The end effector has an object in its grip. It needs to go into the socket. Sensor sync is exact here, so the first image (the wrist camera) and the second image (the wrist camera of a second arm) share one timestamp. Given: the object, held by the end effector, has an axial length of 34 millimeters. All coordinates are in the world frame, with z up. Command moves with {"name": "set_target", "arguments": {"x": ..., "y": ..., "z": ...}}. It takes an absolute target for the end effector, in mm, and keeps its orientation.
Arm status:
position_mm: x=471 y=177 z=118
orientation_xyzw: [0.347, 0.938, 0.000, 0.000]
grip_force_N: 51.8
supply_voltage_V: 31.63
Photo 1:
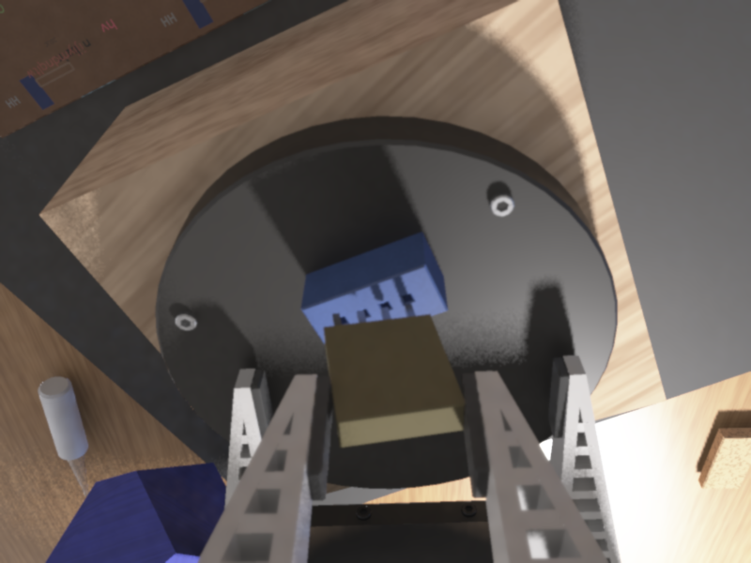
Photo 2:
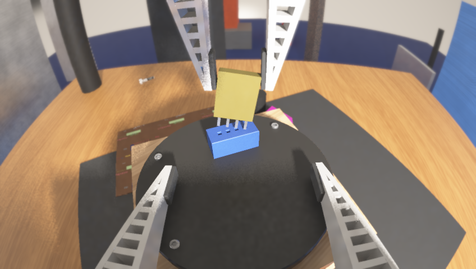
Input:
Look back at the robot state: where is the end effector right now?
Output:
x=471 y=177 z=118
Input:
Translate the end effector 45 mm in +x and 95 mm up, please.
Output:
{"name": "set_target", "arguments": {"x": 516, "y": 177, "z": 213}}
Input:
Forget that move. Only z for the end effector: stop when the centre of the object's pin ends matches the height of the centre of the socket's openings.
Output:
{"name": "set_target", "arguments": {"x": 471, "y": 177, "z": 116}}
